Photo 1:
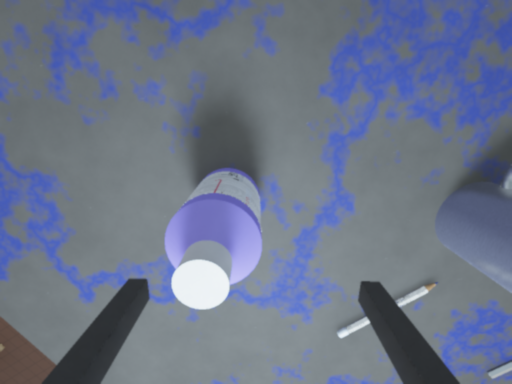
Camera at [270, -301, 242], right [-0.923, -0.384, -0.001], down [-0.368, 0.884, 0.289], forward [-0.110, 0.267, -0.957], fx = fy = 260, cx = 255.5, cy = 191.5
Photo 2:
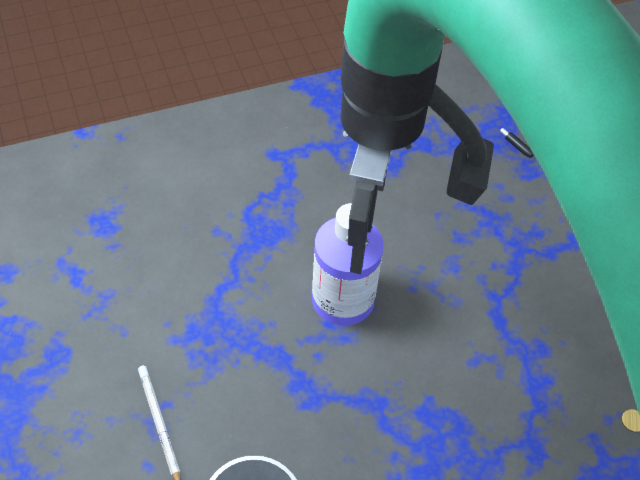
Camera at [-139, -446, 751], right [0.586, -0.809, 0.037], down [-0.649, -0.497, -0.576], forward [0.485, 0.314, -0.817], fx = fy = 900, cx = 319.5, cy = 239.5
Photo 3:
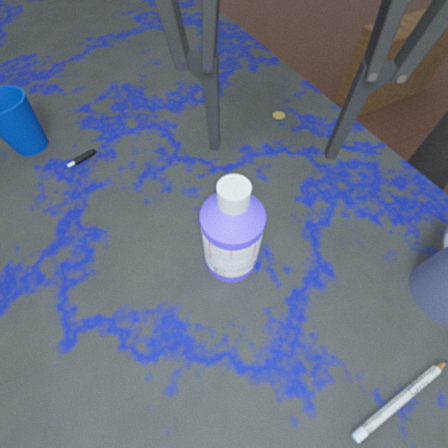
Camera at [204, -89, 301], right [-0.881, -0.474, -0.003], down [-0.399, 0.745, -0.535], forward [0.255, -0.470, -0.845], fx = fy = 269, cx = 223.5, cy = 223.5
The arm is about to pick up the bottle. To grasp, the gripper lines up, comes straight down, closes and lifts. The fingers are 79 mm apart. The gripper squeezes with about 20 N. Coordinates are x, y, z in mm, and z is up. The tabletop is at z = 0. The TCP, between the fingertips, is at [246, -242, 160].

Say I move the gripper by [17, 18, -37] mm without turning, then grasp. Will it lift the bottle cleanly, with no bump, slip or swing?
Yes

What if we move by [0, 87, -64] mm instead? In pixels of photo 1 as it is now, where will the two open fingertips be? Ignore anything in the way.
[151, 326] and [263, 327]

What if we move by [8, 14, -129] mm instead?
[194, 201] and [286, 202]

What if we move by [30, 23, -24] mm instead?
[94, 273] and [260, 275]

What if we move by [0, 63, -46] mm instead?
[150, 321] and [279, 323]

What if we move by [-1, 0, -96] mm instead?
[202, 204] and [311, 206]

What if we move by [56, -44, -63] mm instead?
[117, 114] and [264, 116]

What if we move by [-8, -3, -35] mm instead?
[193, 244] and [350, 246]
